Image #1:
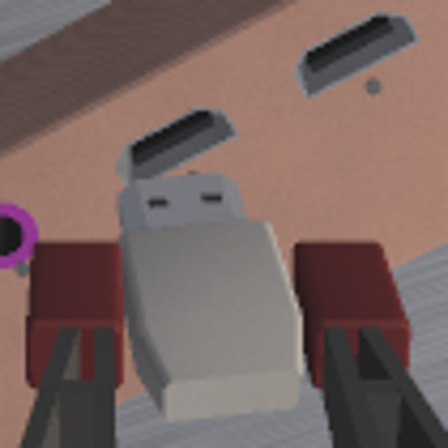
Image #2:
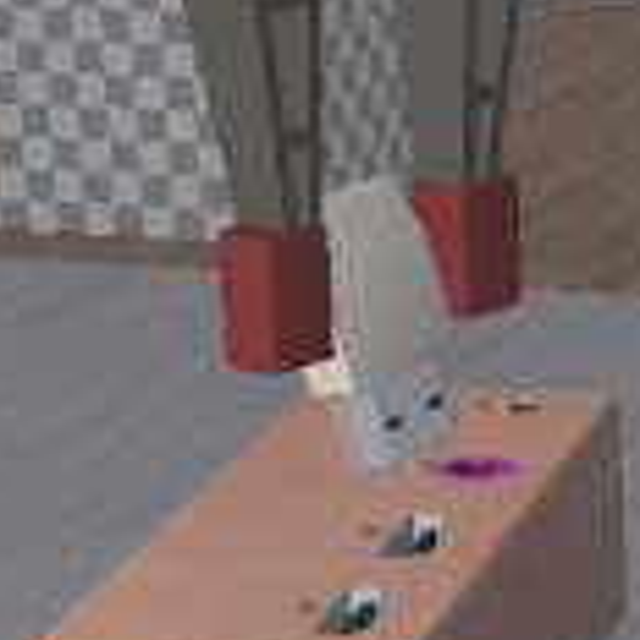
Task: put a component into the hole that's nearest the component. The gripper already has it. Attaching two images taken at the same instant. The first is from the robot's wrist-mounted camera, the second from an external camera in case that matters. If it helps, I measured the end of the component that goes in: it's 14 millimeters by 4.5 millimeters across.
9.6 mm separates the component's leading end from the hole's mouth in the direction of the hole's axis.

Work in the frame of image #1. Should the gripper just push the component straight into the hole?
No. Tilt the component's back end 6 degrees left and 13 degrees closer to the camera, pivoting on its tip. Twist it 31 degrees counterclockwise, as seen from its back end. Then slide it straight in.
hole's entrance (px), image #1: (172,145)
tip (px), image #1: (176,189)
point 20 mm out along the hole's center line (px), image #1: (182,237)
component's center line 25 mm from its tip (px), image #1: (224,364)
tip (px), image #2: (412,450)
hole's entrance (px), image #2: (418,535)
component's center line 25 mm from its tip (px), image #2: (343,231)
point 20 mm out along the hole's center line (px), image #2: (409,357)
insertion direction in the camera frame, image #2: [0.06, 0.97, 0.21]
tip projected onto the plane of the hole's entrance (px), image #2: (416,535)
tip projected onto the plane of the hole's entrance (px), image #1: (172,147)
